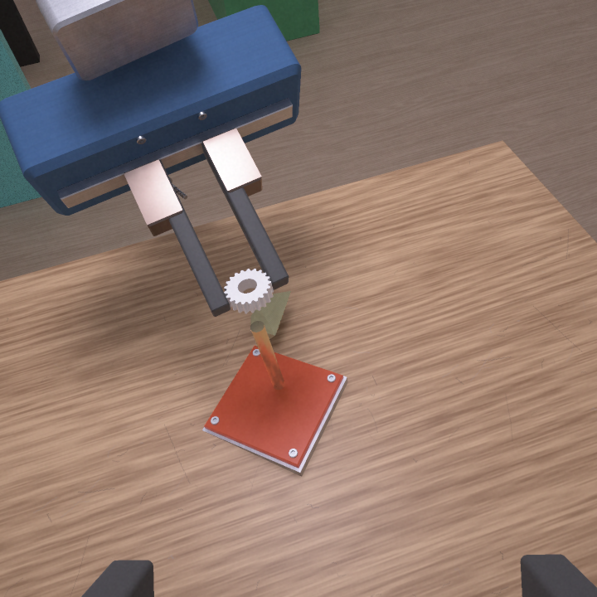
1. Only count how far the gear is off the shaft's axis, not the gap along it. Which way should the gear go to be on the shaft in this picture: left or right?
left

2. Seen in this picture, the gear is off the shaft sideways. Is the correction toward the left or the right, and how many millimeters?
Toward the left, 2.3 mm

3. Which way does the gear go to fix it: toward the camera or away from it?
Away from the camera, 1.5 mm.
